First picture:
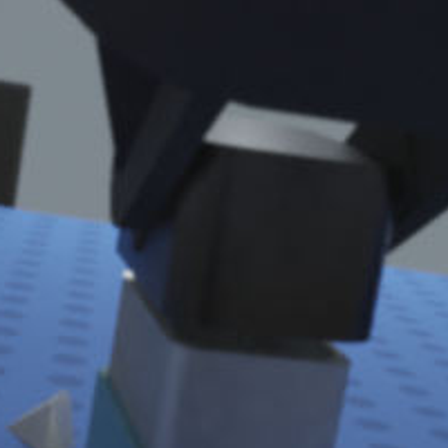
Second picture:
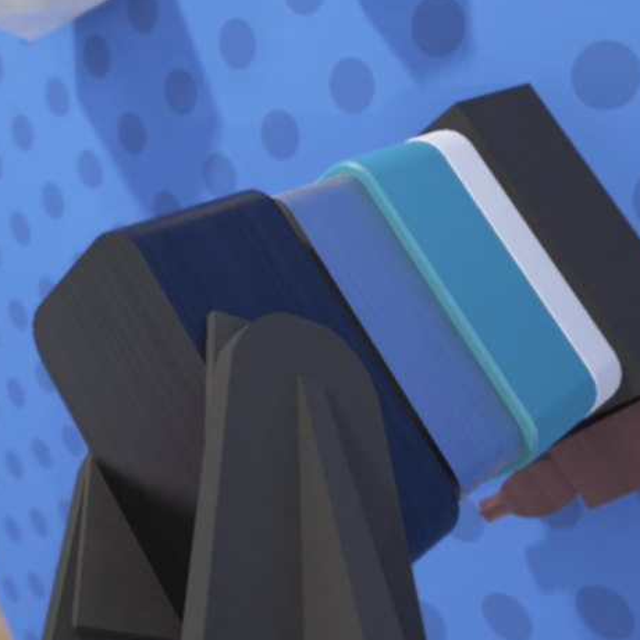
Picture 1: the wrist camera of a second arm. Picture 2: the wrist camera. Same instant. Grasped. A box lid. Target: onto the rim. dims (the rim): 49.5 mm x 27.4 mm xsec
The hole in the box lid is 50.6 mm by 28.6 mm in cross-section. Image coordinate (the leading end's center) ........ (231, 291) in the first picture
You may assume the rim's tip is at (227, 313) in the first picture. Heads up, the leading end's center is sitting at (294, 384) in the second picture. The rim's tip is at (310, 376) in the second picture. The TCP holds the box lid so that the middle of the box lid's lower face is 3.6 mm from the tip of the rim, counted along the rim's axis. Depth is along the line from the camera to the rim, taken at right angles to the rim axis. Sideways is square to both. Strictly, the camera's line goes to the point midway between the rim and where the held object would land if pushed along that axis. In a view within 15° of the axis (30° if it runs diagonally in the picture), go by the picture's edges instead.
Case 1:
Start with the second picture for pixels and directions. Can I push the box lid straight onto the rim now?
Yes. It's lined up and straight, so guide it straight on.
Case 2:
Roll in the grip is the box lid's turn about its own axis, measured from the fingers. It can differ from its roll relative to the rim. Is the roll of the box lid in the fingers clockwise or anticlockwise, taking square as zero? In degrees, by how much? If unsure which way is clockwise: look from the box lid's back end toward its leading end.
0.0 deg
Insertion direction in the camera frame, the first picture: [-0.16, 0.97, 0.15]
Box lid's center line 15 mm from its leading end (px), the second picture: (222, 423)
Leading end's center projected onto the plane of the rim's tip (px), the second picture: (310, 376)
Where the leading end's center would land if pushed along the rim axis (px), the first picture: (227, 313)
